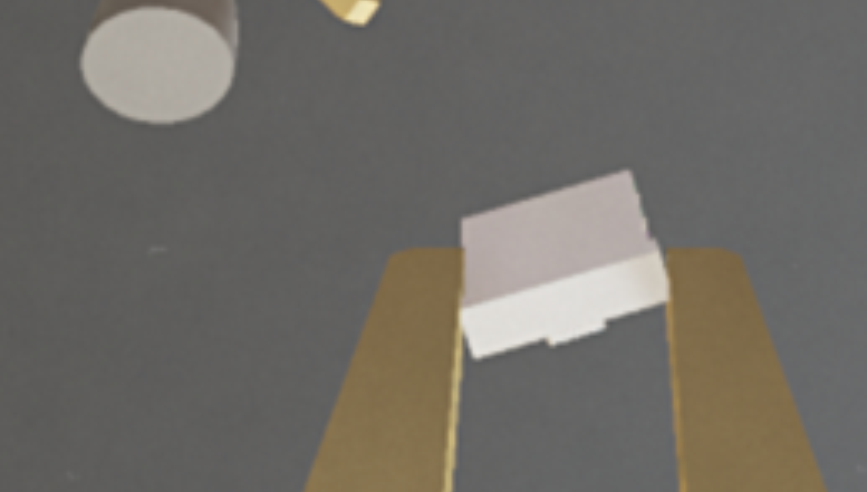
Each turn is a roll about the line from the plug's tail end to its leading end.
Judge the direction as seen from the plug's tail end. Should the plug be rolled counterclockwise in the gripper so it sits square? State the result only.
no
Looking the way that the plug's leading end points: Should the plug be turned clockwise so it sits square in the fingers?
yes
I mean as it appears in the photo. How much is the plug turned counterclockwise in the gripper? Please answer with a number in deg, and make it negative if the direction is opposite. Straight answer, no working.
+15
